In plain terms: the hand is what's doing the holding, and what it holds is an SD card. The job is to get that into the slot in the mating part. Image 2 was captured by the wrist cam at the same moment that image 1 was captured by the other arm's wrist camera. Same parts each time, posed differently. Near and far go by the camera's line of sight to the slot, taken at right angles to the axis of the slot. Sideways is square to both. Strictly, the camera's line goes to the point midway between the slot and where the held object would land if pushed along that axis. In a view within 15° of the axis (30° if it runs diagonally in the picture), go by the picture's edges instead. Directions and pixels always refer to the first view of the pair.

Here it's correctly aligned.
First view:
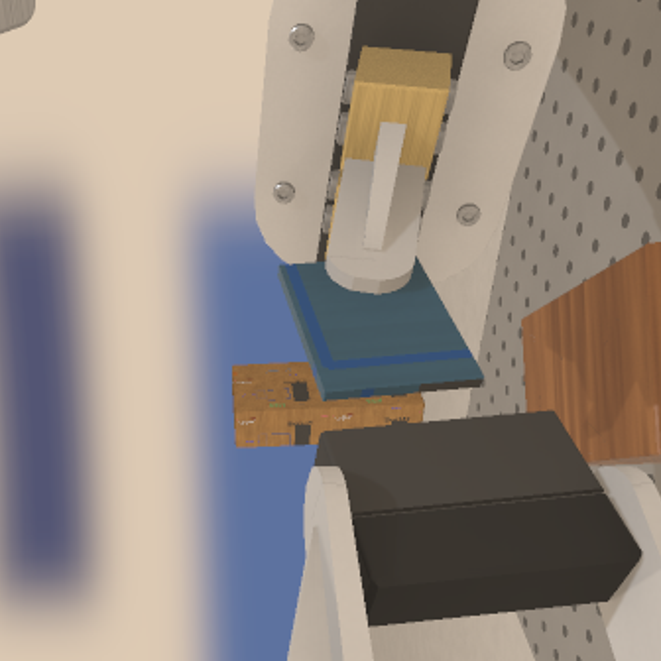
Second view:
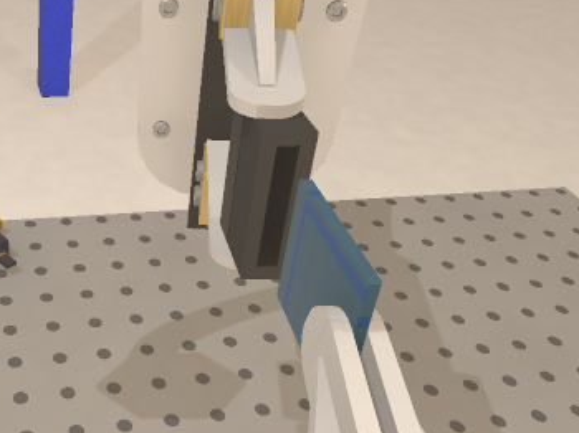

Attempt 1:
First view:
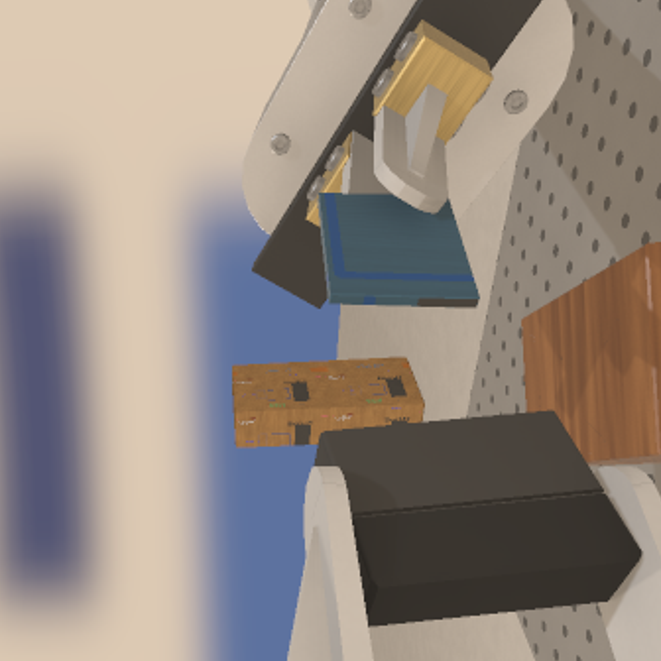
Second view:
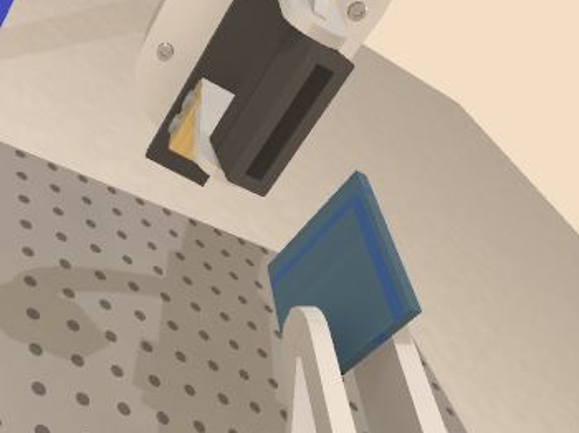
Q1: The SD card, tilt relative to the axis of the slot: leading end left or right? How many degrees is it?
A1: left, 9°

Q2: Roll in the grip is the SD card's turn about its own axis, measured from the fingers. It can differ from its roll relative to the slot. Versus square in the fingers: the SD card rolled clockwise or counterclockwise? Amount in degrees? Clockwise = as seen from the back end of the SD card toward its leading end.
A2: clockwise, 26°

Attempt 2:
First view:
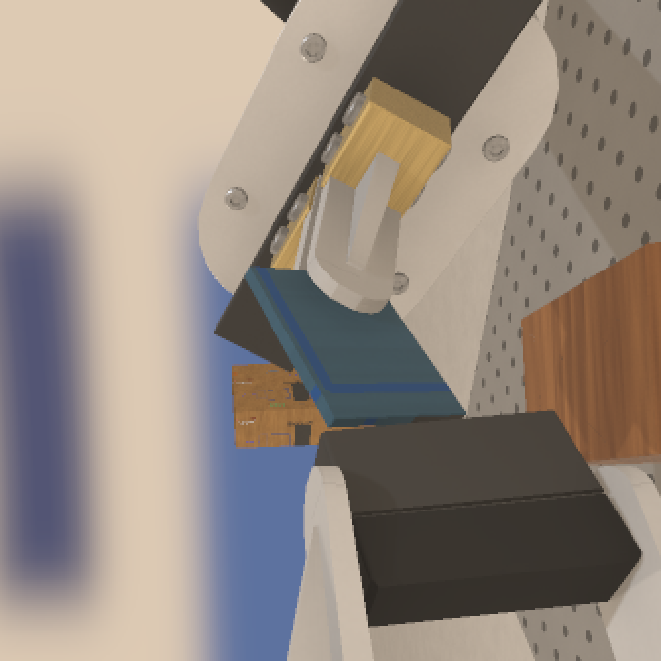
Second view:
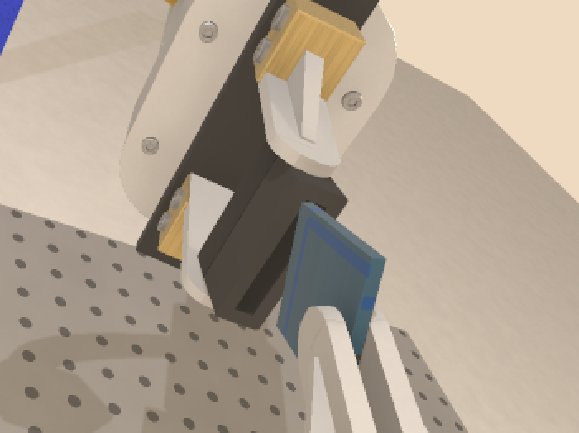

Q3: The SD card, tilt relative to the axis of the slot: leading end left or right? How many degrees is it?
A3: right, 7°

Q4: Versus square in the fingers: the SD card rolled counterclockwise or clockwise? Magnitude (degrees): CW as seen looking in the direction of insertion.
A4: clockwise, 5°

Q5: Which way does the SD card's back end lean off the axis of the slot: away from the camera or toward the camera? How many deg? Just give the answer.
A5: toward, 11°
